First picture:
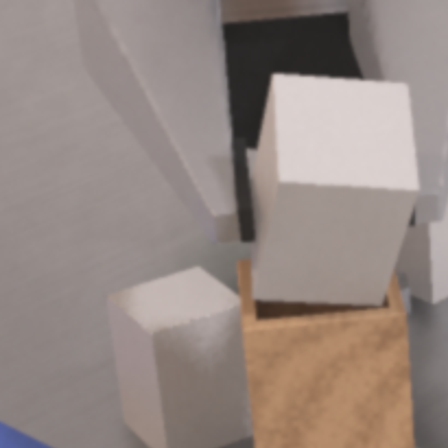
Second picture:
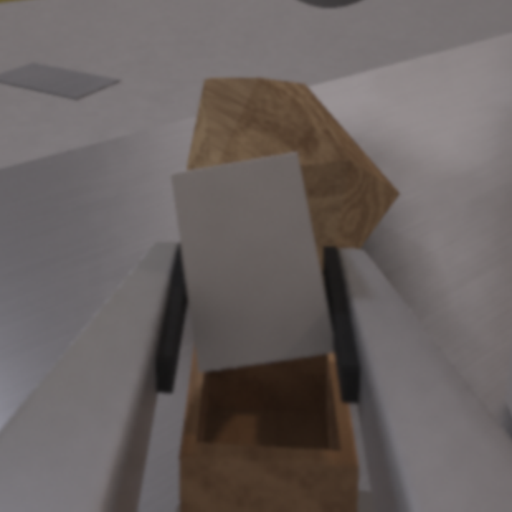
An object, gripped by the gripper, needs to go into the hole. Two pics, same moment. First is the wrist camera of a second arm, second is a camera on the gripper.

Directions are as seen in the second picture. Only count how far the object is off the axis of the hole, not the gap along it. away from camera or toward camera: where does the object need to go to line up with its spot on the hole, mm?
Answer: toward camera, 1 mm
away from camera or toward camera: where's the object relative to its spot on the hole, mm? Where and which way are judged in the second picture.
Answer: away from camera, 1 mm
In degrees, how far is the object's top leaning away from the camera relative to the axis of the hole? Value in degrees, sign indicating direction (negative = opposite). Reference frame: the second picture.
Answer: +29
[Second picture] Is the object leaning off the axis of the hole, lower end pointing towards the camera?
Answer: Yes
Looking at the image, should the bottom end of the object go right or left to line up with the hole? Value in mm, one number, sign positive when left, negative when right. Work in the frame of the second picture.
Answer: 0
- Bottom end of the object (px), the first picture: (314,250)
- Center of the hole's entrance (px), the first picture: (318,284)
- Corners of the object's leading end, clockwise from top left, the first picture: (248,196), (372,203), (381,306), (252,299)
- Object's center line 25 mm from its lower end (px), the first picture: (339,151)
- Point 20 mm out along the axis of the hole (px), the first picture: (308,172)
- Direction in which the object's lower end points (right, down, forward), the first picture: [-0.18, 0.54, 0.82]
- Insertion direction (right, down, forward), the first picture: [0.06, 0.87, 0.48]
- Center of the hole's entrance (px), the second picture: (267,393)
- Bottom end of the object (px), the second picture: (269,350)
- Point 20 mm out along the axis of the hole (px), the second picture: (268,284)
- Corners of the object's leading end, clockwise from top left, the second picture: (213,348), (329,331), (336,352), (198,372)
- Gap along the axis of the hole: 7 mm
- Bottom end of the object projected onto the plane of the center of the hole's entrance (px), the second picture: (268,387)
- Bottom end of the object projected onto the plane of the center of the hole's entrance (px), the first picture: (317,288)
